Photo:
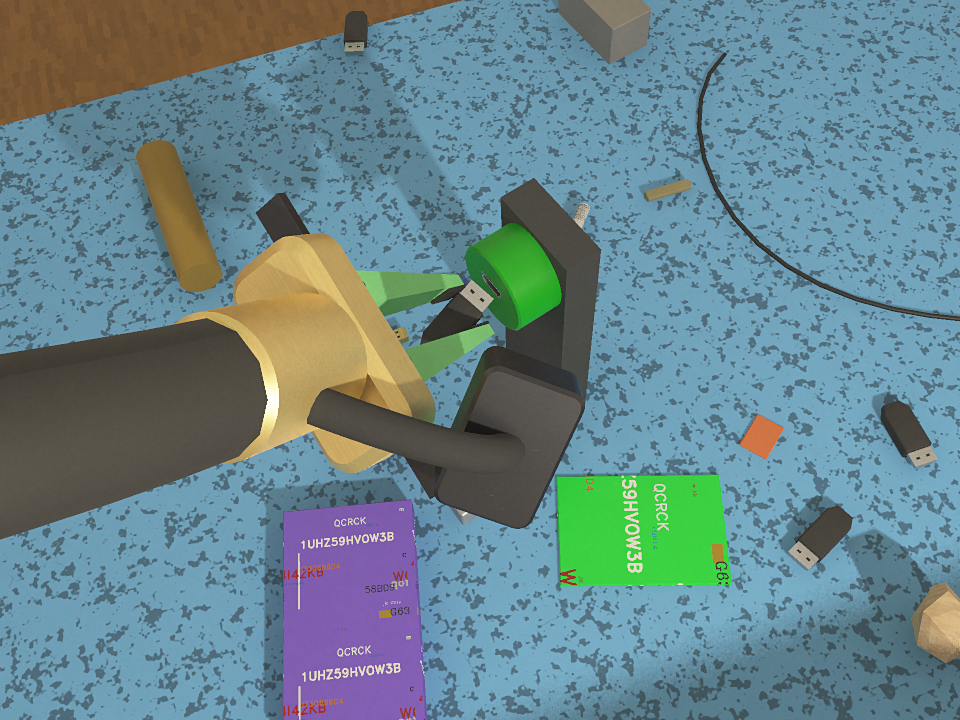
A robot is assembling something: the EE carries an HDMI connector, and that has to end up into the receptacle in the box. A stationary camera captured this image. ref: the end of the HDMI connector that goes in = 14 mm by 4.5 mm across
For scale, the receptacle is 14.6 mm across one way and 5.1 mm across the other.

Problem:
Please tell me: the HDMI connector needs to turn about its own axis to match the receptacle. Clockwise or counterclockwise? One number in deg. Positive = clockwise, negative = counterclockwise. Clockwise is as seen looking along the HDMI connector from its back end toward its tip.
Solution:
-21
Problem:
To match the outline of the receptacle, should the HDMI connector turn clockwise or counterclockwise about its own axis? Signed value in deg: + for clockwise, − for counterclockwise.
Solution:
-21
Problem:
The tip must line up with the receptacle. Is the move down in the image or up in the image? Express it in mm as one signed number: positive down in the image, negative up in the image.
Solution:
1
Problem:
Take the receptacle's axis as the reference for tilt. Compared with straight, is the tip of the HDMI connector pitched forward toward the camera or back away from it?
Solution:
The tip is pitched forward toward the camera.
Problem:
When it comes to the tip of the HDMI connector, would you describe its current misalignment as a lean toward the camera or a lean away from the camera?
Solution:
Toward
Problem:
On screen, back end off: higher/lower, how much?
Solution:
Lower, 18°
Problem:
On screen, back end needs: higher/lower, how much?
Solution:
Higher, 18°
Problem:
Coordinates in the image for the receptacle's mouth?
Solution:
(491, 286)
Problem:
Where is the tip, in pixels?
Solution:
(483, 289)
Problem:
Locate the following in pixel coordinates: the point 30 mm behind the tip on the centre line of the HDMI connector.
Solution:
(442, 336)
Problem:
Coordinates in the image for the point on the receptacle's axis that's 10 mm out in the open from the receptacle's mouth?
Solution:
(474, 296)
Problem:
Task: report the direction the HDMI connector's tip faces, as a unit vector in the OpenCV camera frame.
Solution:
[0.66, -0.75, -0.01]
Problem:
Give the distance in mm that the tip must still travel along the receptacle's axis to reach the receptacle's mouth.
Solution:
5 mm
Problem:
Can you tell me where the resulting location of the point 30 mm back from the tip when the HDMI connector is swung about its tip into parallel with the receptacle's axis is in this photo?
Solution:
(431, 321)
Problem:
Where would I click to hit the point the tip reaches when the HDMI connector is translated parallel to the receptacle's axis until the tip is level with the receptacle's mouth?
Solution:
(490, 284)
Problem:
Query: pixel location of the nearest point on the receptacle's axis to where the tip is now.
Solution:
(483, 290)
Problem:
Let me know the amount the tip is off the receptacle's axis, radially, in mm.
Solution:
1 mm
